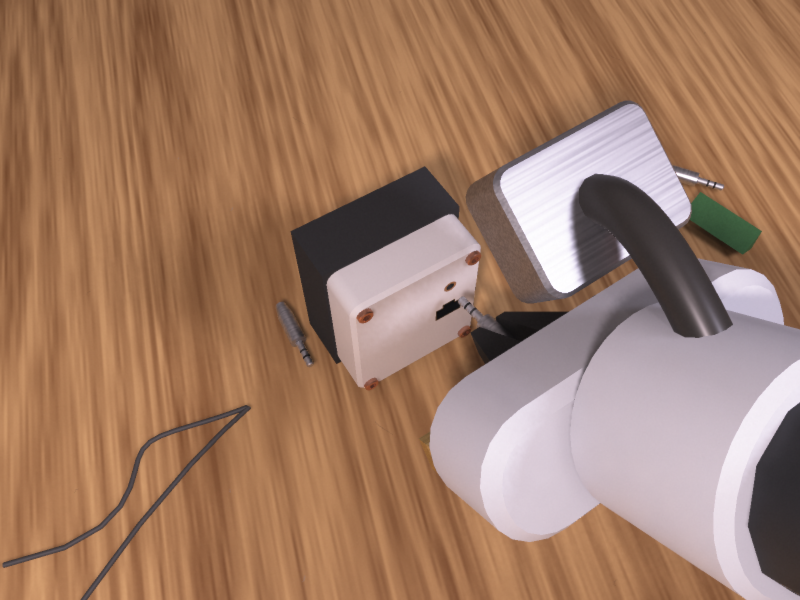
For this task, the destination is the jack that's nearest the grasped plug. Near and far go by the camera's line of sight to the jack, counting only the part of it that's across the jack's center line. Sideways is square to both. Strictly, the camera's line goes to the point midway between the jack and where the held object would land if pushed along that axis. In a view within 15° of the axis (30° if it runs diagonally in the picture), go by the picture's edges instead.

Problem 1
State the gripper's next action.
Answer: Tilt the grasped plug's tail end 7° left, pivoting on its tip. Move the grasped plug 0.5 mm away from the camera. Then push it straight in.
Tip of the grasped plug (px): (460, 299)
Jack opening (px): (450, 286)
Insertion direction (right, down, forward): [-0.53, -0.71, 0.46]
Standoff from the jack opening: 7.5 mm
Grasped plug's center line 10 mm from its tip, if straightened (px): (474, 316)
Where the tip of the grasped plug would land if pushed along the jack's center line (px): (450, 285)
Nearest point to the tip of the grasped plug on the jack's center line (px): (460, 299)
